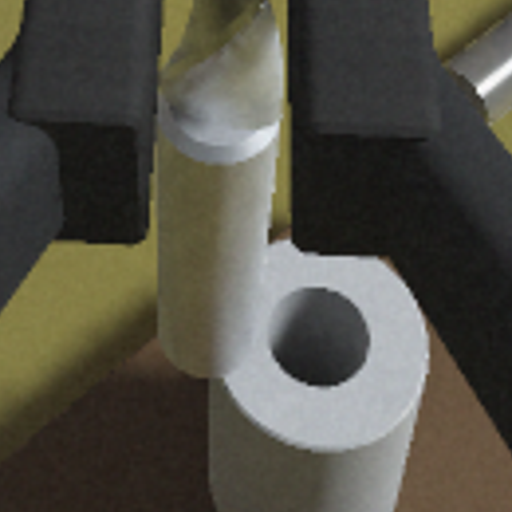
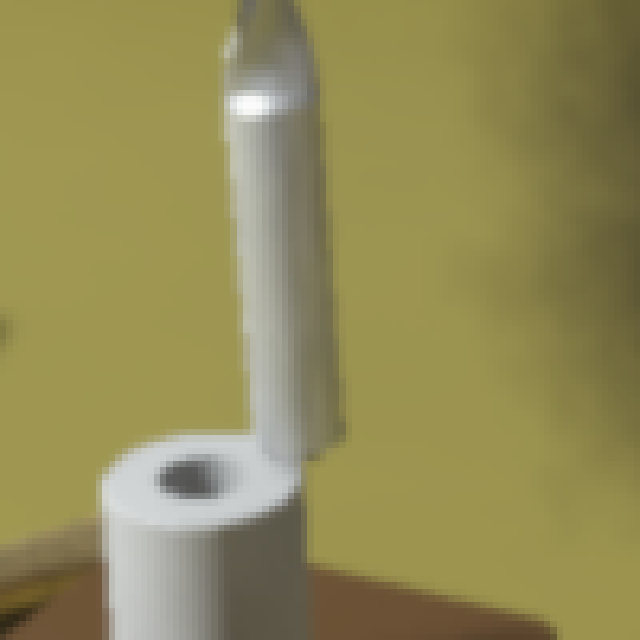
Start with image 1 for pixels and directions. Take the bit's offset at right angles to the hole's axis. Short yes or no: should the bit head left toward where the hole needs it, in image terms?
No
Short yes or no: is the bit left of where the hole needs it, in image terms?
Yes
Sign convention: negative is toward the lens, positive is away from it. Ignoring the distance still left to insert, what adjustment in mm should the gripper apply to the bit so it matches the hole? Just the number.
1.8
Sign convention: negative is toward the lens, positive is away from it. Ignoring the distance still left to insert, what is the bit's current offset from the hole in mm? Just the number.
-1.8
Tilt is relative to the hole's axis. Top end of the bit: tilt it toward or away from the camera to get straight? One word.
away
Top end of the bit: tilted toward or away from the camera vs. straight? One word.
toward
